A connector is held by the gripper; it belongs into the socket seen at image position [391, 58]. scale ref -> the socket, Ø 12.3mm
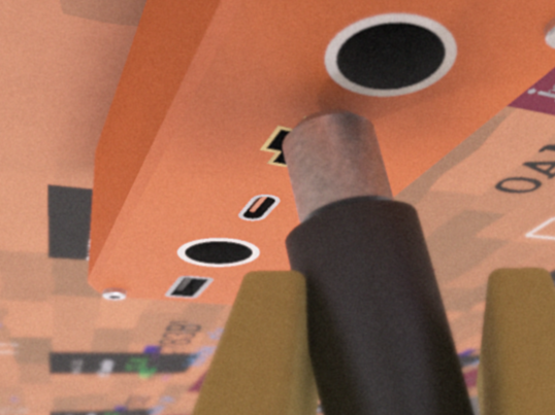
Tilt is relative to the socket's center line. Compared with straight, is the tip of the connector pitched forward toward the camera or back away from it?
The tip is pitched forward toward the camera.

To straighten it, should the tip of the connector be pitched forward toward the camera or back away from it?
The tip should be pitched back away from the camera.

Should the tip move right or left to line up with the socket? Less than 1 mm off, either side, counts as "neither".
right

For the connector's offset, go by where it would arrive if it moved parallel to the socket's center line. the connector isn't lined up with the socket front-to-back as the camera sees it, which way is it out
back, away from the camera

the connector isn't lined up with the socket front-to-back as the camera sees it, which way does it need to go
forward, toward the camera

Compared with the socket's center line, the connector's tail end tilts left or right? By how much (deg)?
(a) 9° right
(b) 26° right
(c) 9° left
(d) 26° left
a

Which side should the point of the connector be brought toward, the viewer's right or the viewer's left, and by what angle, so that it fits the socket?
The viewer's right, 9°
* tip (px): (326, 127)
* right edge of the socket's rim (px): (445, 54)
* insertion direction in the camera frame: [-0.09, -0.94, 0.32]
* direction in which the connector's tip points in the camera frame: [-0.25, -0.93, 0.29]
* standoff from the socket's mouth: 2.4 mm
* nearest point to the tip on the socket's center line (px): (392, 76)
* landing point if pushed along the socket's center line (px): (324, 110)
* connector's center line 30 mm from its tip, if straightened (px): (342, 367)
